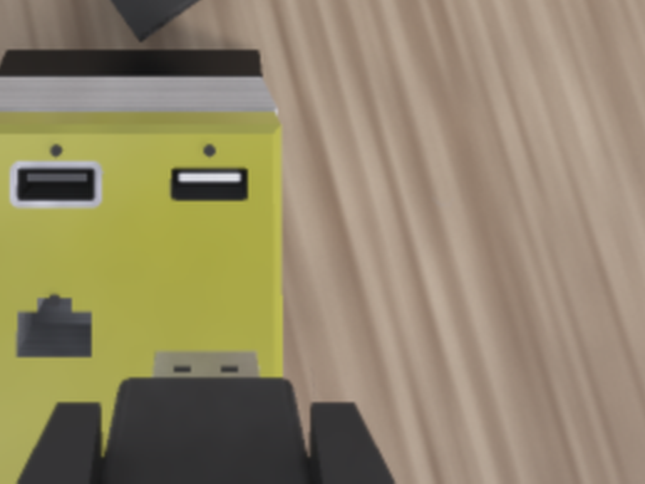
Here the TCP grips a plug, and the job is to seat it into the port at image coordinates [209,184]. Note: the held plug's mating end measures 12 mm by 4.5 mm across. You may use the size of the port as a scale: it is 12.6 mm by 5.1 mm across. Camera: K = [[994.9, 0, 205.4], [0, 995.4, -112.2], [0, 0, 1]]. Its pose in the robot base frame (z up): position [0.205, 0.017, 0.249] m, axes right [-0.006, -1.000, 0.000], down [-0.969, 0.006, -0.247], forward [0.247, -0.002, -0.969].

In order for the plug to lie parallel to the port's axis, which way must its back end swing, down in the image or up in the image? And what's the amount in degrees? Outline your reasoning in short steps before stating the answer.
Tip at [205, 369]
20 mm back along its center line: [205, 451]
If it were straight, that would be at [205, 451]
The difference has a component of 0.0 px up in the image
At about 10.67 px/mm, that's 0.0 / 10.67 = 0.0 mm
Its back end leans asin(0.0 / 20) = 0° that way
Answer: 0°
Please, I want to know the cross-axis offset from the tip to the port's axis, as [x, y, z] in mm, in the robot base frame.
[12.1, -0.7, 2.1]
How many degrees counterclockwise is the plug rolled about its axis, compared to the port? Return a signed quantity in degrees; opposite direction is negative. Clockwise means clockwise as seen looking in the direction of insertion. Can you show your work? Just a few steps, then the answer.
Across its tip, its midline runs from [154, 369] to [256, 369]
Matched to the port, that would run from [154, 369] to [256, 369]
So it's rolled about 0°
Answer: 0
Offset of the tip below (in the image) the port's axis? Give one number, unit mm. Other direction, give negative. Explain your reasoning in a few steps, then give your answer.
Tip at [205, 369], port at [209, 184]
Gap along the axis ≈ 43.1 mm
Pushed straight in, it lands at [205, 262]
Its miss has a component of 77.8 px down in the image
Scale that way ≈ 6.35 px/mm
Offset = 77.8 / 6.35 = 12.3 mm
Answer: 12.3
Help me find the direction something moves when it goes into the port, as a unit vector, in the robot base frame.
[0.17, 0.00, -0.99]
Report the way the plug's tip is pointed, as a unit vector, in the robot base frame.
[0.17, 0.00, -0.99]
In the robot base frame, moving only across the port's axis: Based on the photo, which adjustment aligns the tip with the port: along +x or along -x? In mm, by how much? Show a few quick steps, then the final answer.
Move right ≈ 0.6 mm, along [-0.01, -1.00, 0.00]
Move down in the image ≈ -12.3 mm, along [-0.99, 0.01, -0.17]
x: 0.6 × -0.01 + -12.3 × -0.99 = 12.2 mm
Answer: +x, 12.2 mm
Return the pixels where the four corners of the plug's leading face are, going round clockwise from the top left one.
[155, 349], [256, 349], [256, 389], [154, 389]
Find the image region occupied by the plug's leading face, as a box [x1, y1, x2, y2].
[154, 349, 256, 389]
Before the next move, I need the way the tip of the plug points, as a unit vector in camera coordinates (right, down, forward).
[0.00, 0.08, 1.00]
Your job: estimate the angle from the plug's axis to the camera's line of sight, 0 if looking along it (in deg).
21°
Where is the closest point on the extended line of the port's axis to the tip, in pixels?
[210, 262]
